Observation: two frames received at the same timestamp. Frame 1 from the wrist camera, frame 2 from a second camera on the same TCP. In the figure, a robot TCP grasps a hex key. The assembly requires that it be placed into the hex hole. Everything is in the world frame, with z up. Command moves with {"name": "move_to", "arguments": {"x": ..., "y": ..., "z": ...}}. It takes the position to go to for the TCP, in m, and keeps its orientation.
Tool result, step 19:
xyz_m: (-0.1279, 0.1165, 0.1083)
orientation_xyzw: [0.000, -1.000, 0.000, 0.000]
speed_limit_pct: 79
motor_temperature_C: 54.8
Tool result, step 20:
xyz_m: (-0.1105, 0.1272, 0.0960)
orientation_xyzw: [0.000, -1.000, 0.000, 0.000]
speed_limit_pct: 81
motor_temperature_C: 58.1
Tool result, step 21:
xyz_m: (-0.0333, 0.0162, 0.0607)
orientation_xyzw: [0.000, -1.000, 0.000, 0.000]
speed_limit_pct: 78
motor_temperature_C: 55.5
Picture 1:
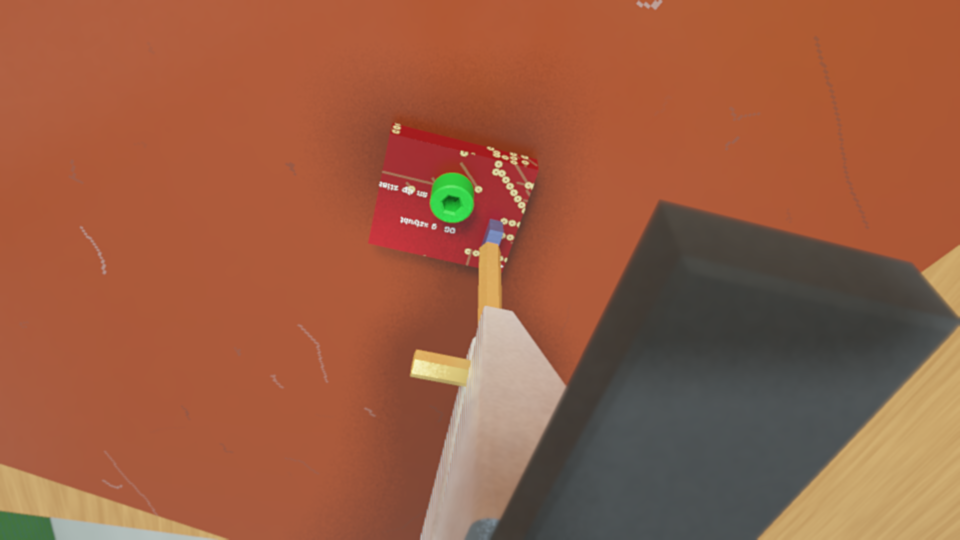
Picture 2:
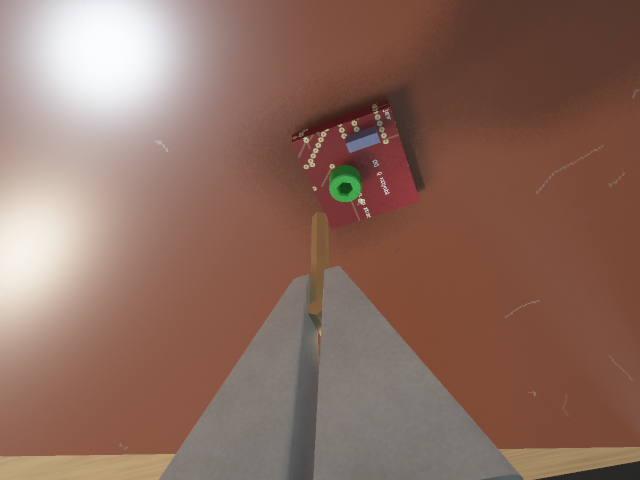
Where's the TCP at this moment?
(-0.0333, 0.0162, 0.0607)

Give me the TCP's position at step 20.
(-0.1105, 0.1272, 0.0960)

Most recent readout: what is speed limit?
78%

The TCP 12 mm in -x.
{"name": "move_to", "arguments": {"x": -0.0453, "y": 0.0162, "z": 0.0607}}
